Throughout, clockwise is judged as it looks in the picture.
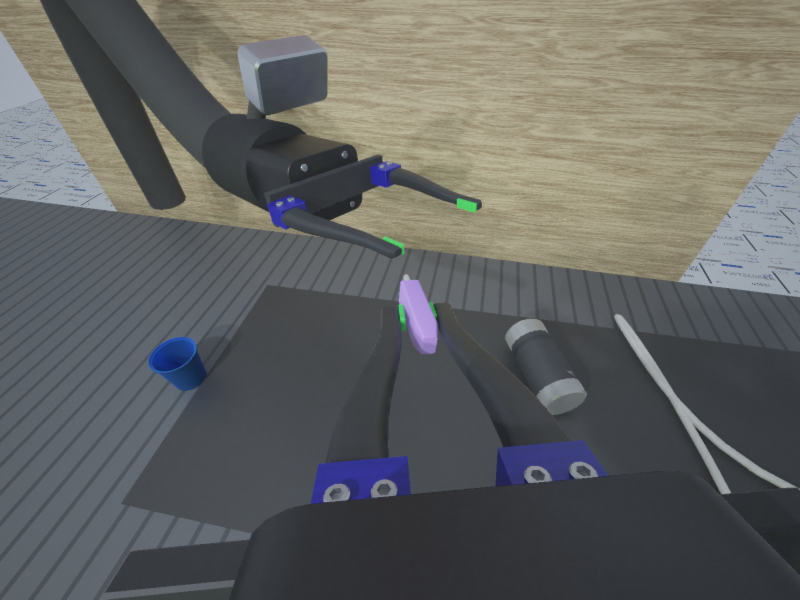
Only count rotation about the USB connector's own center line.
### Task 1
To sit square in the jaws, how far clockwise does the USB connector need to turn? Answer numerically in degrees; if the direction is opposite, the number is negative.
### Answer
-6

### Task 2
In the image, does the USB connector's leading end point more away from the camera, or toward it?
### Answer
away
